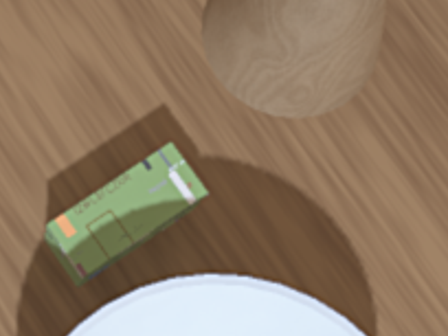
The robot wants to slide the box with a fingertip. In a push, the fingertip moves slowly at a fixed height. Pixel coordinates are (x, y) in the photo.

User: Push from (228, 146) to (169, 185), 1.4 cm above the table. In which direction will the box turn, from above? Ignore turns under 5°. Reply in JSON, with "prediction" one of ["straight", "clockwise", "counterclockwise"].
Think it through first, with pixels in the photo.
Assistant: In the photo, it goes mostly left.
The center of mass is at (123, 217).
The push's line passes through the center of mass.
Pushing left, through the center of mass, slides it with almost no turn.
Answer: {"prediction": "straight"}
